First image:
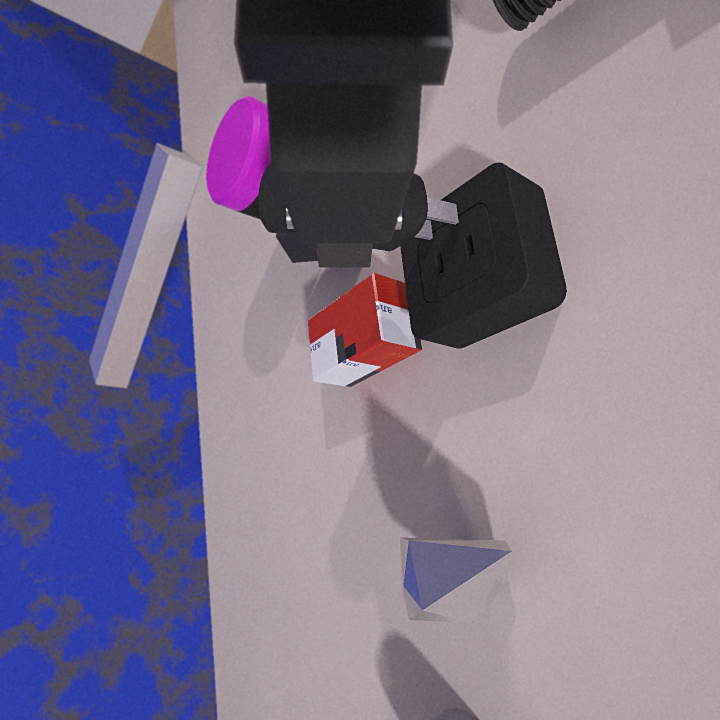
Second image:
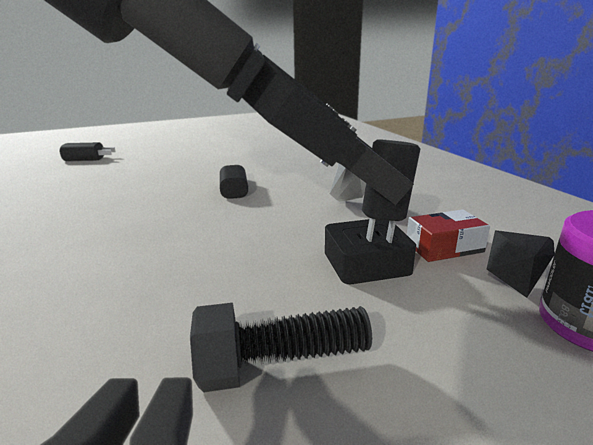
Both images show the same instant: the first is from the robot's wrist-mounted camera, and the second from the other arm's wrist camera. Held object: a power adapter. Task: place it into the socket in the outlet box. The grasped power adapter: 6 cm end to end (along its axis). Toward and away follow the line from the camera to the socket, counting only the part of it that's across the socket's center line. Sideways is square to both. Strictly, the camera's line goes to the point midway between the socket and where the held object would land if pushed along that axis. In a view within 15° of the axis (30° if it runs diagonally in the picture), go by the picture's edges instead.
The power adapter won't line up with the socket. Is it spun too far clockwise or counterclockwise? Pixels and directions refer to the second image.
It's spun 7° too far clockwise.
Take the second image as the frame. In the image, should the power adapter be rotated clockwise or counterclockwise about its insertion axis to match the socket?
counterclockwise
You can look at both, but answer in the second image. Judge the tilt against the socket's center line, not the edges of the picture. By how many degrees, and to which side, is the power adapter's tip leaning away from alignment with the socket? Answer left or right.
6 degrees, left
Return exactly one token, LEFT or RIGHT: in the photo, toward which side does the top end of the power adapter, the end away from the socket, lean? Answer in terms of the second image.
RIGHT
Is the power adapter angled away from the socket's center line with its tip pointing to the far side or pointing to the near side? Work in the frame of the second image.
near side
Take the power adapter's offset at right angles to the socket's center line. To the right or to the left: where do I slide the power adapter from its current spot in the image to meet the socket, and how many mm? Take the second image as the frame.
To the left, 5.9 mm
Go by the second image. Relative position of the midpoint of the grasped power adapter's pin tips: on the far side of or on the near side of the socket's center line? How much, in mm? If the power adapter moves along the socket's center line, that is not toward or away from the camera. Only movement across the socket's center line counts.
10.4 mm to the near side
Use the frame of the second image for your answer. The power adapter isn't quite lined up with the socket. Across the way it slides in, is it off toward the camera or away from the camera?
toward
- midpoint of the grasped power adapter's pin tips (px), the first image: (443, 222)
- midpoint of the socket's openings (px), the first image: (453, 254)
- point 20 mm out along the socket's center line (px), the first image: (409, 236)
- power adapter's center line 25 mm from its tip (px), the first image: (380, 209)
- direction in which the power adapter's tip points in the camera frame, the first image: [0.84, 0.02, 0.54]
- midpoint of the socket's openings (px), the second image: (369, 234)
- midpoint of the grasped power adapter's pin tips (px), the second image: (378, 241)
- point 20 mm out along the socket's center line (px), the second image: (371, 205)
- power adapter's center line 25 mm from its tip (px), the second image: (386, 201)
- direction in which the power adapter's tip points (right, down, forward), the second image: [-0.11, 0.94, 0.32]
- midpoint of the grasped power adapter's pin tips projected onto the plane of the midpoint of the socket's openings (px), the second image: (378, 242)
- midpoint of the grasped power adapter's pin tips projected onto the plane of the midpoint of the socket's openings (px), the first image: (446, 223)
